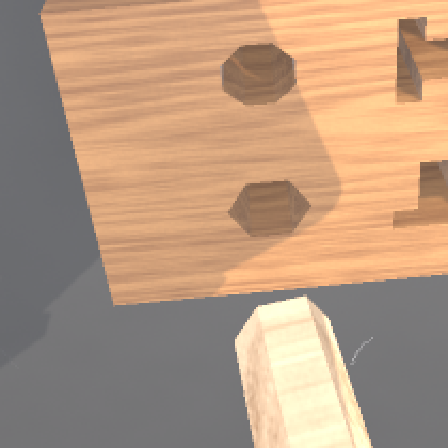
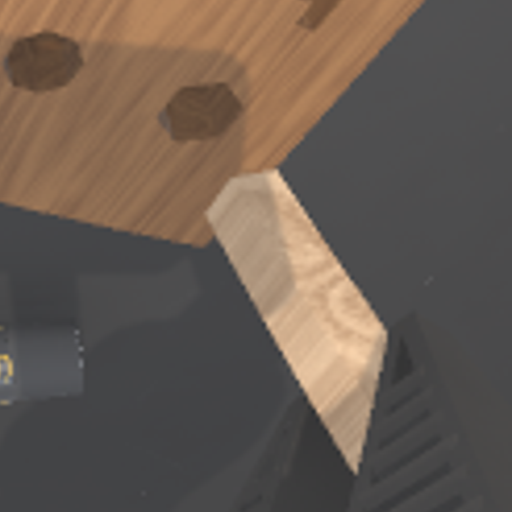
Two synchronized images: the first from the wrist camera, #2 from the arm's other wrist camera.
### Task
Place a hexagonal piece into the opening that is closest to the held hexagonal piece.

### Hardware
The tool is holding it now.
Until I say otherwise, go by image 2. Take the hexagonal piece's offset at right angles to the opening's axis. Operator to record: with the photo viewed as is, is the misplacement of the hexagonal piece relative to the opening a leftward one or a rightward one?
Rightward
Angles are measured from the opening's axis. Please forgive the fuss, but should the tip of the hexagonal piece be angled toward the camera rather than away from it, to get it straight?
Yes
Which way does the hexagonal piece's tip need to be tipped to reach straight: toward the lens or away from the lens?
Toward the lens, by 7°.
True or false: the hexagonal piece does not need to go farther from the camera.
True
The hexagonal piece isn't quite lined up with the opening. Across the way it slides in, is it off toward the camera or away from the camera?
away
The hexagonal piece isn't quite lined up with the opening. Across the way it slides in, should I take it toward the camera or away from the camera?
toward
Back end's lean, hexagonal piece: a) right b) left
a
